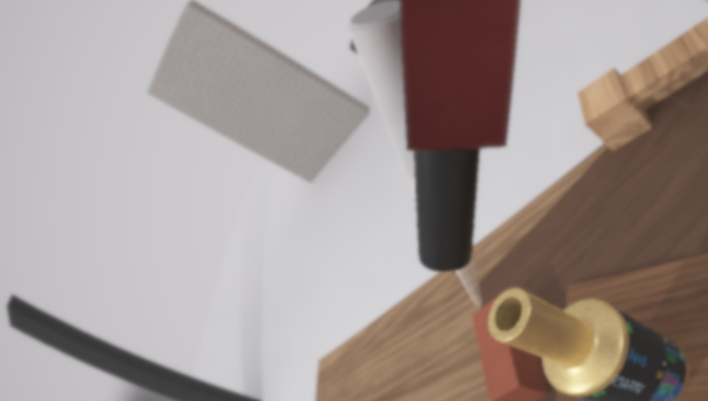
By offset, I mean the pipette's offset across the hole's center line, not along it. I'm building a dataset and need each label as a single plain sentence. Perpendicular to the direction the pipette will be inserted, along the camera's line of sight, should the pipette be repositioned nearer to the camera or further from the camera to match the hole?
It should be repositioned nearer to the camera.

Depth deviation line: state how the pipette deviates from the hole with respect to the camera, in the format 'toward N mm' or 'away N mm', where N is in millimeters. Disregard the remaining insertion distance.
away 7.2 mm

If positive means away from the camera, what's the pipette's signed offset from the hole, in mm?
+7.2 mm

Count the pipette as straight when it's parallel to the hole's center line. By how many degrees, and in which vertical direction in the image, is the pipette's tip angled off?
24° down

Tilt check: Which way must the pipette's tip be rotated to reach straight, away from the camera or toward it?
The tip must be rotated 26° toward the camera.

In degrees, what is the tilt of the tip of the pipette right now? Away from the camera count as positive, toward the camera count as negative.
+26°
